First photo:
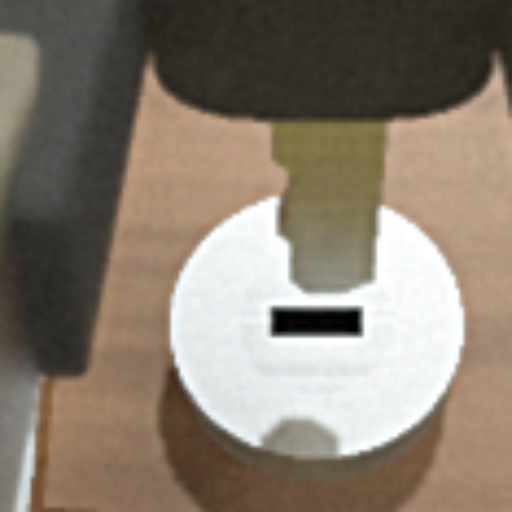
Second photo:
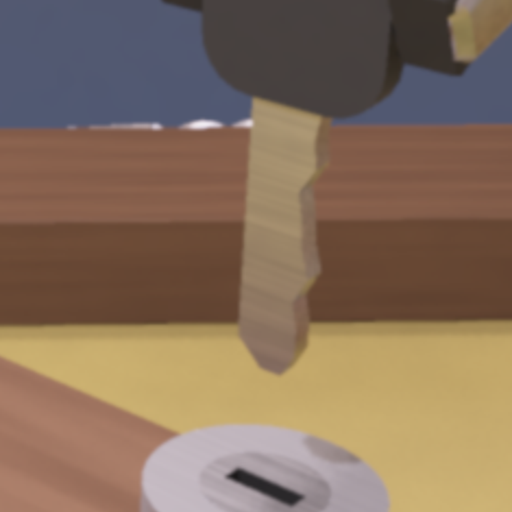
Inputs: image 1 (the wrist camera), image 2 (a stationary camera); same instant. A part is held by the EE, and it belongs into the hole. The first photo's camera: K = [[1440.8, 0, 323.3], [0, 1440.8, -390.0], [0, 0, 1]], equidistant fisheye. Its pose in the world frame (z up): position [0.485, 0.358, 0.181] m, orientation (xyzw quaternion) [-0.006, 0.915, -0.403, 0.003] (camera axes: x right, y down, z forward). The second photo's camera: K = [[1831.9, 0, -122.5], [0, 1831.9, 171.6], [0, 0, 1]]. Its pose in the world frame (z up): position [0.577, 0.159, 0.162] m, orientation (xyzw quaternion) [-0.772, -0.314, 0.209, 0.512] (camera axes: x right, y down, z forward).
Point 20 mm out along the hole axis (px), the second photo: (279, 326)
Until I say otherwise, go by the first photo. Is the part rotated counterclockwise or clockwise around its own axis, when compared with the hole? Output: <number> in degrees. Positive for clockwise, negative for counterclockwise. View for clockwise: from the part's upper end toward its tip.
0
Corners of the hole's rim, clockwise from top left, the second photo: (223, 477), (238, 467), (306, 496), (291, 507)
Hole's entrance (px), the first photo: (316, 321)
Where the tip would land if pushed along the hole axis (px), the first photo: (324, 334)
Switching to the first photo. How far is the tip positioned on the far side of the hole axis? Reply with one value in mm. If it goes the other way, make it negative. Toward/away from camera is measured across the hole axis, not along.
-1.4
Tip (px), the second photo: (276, 367)
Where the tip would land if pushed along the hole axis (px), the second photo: (265, 479)
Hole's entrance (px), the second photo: (264, 487)
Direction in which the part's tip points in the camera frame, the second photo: [0.03, 0.91, 0.41]
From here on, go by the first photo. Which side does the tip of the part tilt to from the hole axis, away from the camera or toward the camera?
Toward
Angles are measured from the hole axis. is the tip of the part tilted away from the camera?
no
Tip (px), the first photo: (324, 281)
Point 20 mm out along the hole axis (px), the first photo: (315, 241)
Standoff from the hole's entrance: 14.3 mm
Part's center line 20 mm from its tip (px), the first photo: (323, 175)
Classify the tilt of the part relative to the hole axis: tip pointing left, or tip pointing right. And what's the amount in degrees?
0°
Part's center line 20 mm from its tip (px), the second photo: (288, 200)
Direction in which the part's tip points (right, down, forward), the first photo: [0.00, 0.76, 0.65]
